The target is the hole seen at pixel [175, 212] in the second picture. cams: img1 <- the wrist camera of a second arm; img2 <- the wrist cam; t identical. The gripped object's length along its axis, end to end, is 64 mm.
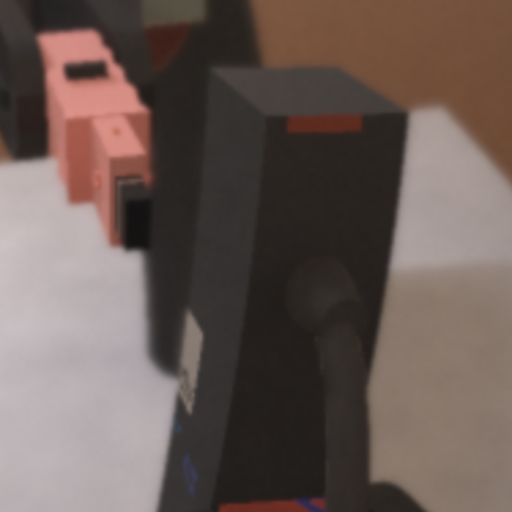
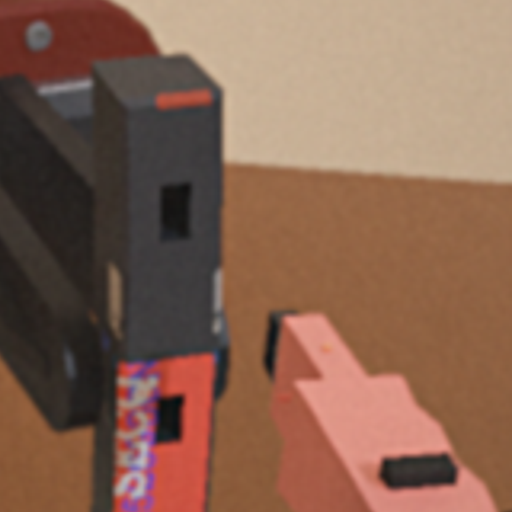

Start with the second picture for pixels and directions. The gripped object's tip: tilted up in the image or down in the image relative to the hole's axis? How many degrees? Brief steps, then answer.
Tip at (277, 336)
30 mm back along its center line: (370, 484)
If it were straight, that would be at (382, 492)
The difference has a component of 8.4 px up in the image
At about 10.51 px/mm, that's 8.4 / 10.51 = 0.8 mm
Its rear end leans asin(0.8 / 30) = 2° that way, so its tip points down in the image
Answer: down, 2°
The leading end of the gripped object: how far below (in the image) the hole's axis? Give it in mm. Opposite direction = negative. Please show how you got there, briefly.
Tip at (277, 336), hole at (175, 212)
Gap along the axis ≈ 18.3 mm
Pushed straight in, it lands at (228, 264)
Its miss has a component of 52.7 px down in the image
Scale that way ≈ 8.37 px/mm
Offset = 52.7 / 8.37 = 6.3 mm
Answer: 6.3
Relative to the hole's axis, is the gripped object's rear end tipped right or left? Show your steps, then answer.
Tip at (277, 336)
30 mm back along its center line: (370, 484)
If it were straight, that would be at (382, 492)
The difference has a component of 13.3 px left
At about 10.55 px/mm, that's 13.3 / 10.55 = 1.3 mm
Its rear end leans asin(1.3 / 30) = 2° that way, so its tip points right
Answer: left
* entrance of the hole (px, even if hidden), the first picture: (256, 218)
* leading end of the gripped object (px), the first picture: (138, 225)
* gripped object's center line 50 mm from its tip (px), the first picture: (76, 91)
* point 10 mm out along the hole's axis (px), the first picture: (225, 182)
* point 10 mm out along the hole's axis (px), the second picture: (199, 247)
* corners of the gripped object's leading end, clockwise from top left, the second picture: (268, 309), (294, 308), (286, 362), (261, 363)
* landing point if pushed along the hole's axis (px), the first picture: (180, 297)
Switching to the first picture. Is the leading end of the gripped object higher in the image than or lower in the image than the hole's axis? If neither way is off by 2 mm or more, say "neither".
lower
